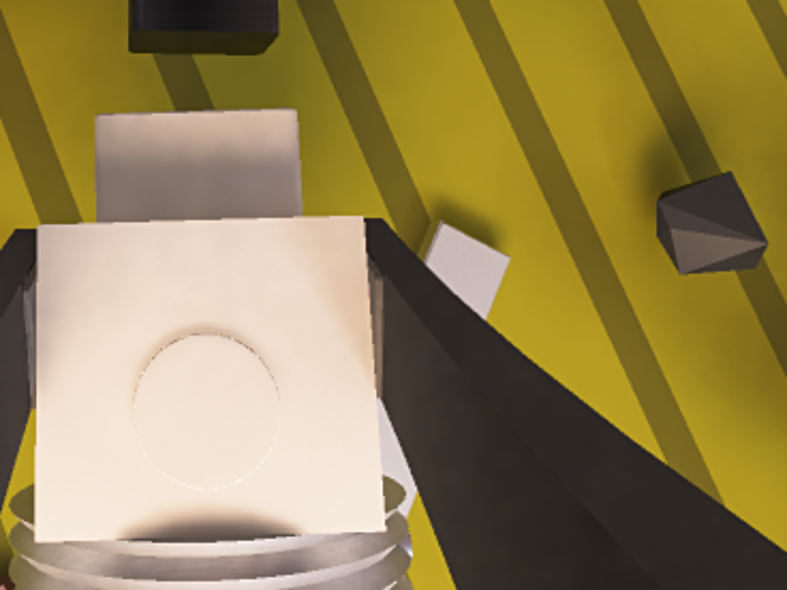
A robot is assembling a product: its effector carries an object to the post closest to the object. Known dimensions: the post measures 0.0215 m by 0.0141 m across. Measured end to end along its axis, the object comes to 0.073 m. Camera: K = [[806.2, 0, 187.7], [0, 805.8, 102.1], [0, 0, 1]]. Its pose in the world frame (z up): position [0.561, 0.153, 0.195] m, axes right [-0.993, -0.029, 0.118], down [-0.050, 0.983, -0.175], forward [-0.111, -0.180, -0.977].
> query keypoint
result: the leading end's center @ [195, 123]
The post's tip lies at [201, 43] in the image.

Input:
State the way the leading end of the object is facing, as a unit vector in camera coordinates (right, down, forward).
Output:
[-0.03, -0.98, 0.19]
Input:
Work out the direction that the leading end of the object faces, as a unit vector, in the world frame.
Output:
[0.06, -1.00, -0.02]
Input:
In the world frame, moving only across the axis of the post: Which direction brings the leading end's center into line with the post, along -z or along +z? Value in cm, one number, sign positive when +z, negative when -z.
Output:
0.64
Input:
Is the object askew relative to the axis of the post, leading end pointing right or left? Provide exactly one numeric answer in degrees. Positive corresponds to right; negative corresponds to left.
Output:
-1.0
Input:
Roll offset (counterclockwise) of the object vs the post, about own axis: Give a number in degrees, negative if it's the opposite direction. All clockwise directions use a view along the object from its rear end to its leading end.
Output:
6.9
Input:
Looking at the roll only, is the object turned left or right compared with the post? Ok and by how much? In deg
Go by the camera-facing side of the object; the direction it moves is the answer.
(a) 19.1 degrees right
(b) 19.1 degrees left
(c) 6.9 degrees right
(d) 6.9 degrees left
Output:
d
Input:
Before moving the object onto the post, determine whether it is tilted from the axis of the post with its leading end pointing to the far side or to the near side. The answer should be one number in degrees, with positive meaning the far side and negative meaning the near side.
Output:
1.0
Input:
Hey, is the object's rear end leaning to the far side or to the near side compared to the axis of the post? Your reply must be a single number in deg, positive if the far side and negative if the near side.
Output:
-1.0
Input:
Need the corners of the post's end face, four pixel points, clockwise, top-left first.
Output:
[132, 29], [281, 32], [261, 55], [127, 53]
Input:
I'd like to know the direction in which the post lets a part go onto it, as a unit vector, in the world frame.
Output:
[0.04, -1.00, 0.00]
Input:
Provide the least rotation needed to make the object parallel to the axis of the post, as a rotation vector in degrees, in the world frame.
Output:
[-1, 0, -1]
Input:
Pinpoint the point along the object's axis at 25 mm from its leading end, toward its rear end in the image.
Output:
[200, 286]
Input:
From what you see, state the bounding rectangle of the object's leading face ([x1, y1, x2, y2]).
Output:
[93, 107, 298, 136]
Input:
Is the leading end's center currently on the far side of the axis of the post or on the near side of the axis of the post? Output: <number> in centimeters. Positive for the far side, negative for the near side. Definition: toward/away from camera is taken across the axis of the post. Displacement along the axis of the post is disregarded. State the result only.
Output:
0.64
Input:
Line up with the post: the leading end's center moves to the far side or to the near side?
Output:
Near side
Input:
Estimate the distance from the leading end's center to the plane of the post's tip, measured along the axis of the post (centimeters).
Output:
1.12
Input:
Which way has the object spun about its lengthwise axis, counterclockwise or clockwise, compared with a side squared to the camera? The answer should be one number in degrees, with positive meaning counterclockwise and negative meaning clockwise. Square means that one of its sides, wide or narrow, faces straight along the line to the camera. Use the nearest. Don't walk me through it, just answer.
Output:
-0.7
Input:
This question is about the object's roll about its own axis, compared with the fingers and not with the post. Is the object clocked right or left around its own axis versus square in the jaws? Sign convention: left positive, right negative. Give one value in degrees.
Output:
0.0
